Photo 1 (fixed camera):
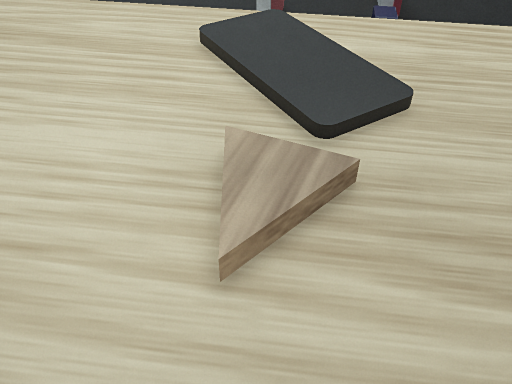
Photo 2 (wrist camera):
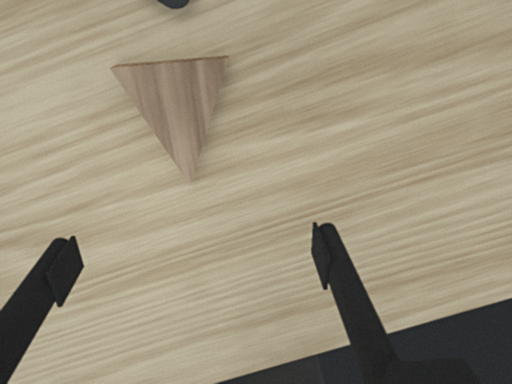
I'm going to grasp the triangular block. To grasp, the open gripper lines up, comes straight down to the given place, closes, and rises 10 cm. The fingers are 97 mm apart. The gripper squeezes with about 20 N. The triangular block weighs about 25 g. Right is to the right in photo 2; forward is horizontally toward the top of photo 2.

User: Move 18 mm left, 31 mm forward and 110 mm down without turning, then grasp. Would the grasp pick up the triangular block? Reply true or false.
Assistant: true

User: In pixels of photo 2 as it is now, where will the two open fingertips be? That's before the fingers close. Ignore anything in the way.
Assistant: [102, 110] and [253, 104]

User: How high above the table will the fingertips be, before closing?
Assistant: 8 mm

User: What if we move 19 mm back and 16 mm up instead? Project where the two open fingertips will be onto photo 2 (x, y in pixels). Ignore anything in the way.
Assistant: [76, 314] and [316, 298]

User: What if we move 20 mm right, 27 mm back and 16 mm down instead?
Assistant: [146, 276] and [341, 264]

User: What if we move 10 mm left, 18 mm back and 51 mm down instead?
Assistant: [102, 224] and [274, 214]

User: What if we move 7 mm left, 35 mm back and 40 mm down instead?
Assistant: [108, 260] and [281, 250]

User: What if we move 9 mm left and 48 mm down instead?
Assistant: [96, 197] and [278, 188]

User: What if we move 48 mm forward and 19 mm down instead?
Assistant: [70, 124] and [310, 114]

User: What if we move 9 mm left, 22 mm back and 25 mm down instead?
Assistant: [89, 256] and [281, 245]

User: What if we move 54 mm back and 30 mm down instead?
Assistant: [121, 298] and [294, 287]
